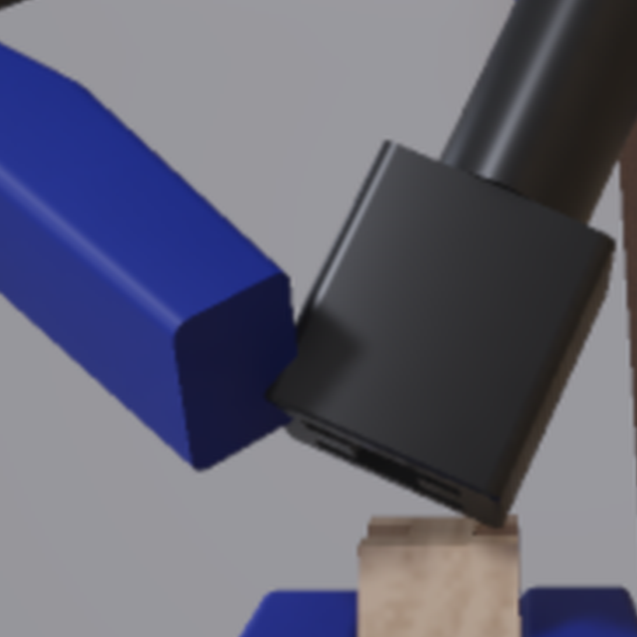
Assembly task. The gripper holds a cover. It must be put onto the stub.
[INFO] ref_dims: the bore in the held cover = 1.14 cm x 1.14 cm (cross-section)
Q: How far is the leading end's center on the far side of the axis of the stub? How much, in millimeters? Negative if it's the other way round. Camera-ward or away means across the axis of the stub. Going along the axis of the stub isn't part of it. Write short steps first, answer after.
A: Leading end at [385, 467], stub at [441, 530]
Gap along the axis ≈ 5.7 mm
Pushed straight on, it lands at [386, 550]
Its miss has a component of 18.4 px toward the camera
Scale that way ≈ 2.8 px/mm
Offset = 18.4 / 2.8 = 6.6 mm
Final answer: -6.6

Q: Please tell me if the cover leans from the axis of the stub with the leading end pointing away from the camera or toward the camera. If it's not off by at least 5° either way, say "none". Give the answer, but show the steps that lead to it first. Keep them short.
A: If it were straight, the cover would be seen about 81° from end-on
It's seen about 96° from end-on
Its tail end leans 96 - 81 = 15° away from the camera, so its leading end points toward the camera
Final answer: Toward

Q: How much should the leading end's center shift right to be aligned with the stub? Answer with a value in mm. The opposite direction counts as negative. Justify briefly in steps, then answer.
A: Leading end at [385, 467], stub at [441, 530]
Gap along the axis ≈ 5.7 mm
Pushed straight on, it lands at [386, 550]
Its miss has a component of 54.9 px left
Scale that way ≈ 14.36 px/mm
Offset = 54.9 / 14.36 = 3.8 mm
Final answer: +3.8

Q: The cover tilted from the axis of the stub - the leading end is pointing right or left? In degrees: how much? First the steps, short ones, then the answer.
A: Leading end at [385, 467]
30 mm back along its center line: [563, 86]
If it were straight, that would be at [378, 23]
The difference has a component of 187.8 px right
At about 14.4 px/mm, that's 187.8 / 14.4 = 13.0 mm
Its tail end leans asin(13.0 / 30) = 26° that way, so its leading end points left
Final answer: Left, 26°

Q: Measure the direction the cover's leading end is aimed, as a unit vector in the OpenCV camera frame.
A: [-0.41, 0.88, -0.24]
